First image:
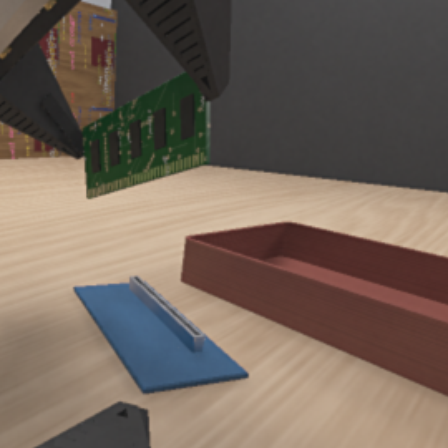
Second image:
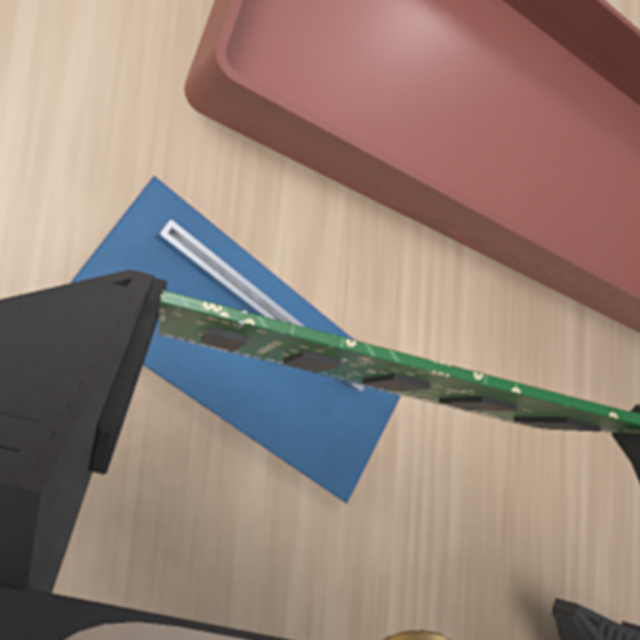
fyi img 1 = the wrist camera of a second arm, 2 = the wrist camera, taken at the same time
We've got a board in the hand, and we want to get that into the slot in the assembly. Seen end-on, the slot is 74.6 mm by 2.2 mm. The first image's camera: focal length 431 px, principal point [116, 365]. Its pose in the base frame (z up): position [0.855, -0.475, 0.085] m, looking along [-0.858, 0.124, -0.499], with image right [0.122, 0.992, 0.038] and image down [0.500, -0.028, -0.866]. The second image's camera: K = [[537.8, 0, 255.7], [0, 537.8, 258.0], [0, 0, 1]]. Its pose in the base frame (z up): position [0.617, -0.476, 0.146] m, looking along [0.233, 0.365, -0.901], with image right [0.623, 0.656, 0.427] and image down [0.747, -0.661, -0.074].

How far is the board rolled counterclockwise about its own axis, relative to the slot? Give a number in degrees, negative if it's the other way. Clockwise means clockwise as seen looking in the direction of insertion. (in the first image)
19
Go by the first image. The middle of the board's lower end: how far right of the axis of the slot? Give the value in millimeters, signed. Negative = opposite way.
-14.3
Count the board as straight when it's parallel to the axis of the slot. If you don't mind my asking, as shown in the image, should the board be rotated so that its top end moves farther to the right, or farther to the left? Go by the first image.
Its top end should move 7° farther to the right.
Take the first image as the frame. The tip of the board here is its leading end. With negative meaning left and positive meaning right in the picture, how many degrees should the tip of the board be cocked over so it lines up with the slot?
-7°
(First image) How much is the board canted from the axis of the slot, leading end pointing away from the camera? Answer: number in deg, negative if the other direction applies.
-17
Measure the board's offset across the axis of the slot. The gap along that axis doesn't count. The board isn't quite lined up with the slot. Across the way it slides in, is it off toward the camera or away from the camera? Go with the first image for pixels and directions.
toward
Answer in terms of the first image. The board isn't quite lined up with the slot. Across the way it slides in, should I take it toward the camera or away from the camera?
away
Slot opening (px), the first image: [161, 301]
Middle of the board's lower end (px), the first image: [138, 184]
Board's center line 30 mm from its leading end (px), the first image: [134, 103]
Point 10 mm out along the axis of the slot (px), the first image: [163, 281]
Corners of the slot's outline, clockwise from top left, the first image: [133, 277], [137, 277], [199, 333], [194, 334]
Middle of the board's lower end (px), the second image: [353, 379]
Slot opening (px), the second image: [273, 311]
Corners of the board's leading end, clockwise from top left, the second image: [169, 328], [525, 418], [524, 426], [167, 337]
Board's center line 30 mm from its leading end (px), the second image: [430, 367]
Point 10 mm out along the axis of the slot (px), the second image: [290, 312]
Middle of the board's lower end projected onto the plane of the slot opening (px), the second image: [242, 355]
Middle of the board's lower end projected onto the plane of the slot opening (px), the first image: [131, 303]
